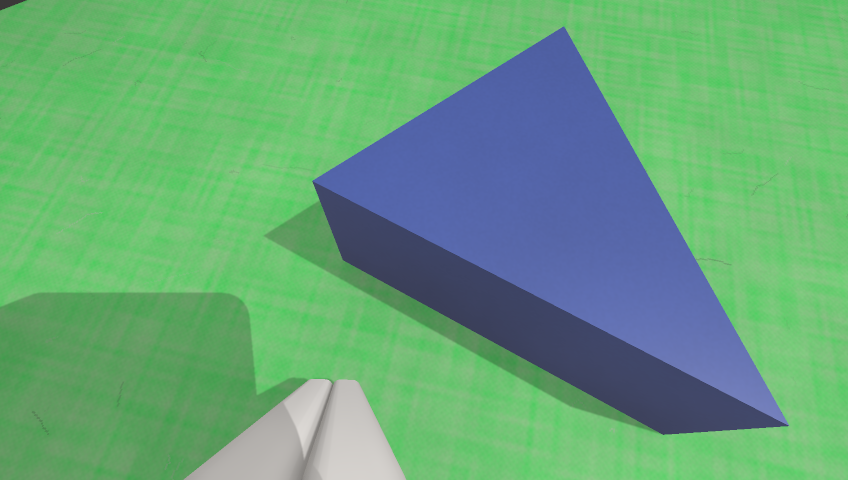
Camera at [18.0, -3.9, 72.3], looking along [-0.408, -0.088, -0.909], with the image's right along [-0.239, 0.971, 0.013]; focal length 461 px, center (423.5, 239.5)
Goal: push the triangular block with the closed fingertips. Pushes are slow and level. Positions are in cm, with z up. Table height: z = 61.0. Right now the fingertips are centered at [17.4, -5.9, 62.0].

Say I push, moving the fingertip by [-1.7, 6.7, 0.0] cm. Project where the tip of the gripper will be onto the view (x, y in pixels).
[657, 396]

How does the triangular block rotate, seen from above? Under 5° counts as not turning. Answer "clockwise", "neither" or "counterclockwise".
counterclockwise
